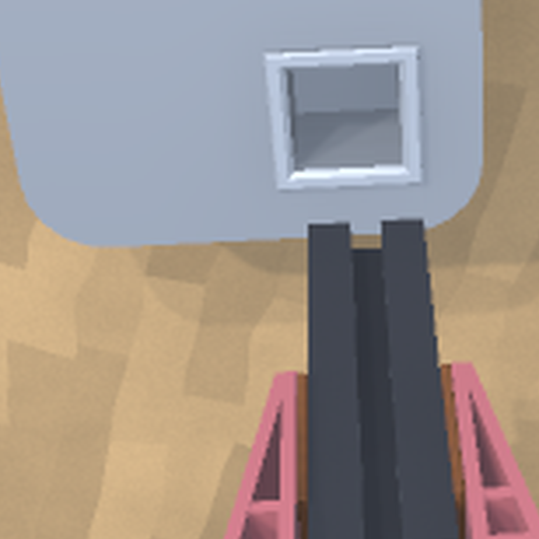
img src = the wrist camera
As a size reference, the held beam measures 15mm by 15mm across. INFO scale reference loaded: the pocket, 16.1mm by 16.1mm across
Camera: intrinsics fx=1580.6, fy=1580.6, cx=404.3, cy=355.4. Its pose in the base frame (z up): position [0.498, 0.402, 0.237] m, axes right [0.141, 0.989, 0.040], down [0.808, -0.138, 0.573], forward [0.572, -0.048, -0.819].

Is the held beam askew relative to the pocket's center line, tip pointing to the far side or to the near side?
Near side
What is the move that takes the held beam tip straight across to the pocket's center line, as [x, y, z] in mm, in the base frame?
[-7.3, -1.5, 0.0]
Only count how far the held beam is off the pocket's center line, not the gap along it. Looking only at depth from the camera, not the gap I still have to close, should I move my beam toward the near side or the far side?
Toward the near side.
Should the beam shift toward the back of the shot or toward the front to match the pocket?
Toward the front
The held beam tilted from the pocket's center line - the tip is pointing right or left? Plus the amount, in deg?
Left, 1 degree
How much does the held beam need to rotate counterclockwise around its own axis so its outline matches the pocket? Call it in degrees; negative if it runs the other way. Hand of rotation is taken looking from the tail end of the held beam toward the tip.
0
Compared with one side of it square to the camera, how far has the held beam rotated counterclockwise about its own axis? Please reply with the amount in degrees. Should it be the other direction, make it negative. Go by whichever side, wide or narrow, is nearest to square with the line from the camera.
0
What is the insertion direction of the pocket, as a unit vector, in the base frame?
[0.00, 0.00, -1.00]
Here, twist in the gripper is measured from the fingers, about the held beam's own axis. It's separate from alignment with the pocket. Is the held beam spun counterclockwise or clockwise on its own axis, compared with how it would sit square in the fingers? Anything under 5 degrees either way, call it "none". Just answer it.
none
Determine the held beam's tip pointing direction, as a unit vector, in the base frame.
[-0.04, 0.00, -1.00]
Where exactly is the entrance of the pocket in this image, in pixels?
x=345, y=121
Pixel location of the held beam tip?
x=368, y=269
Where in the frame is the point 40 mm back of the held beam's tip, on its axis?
x=379, y=471
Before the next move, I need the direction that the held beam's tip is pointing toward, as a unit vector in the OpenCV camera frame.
[-0.05, -0.61, 0.79]
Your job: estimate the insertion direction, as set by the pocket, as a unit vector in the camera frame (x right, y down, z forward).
[-0.04, -0.57, 0.82]
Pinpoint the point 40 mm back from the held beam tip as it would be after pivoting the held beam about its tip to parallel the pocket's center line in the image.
x=375, y=459
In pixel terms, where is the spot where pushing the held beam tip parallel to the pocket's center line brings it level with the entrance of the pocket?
x=364, y=165
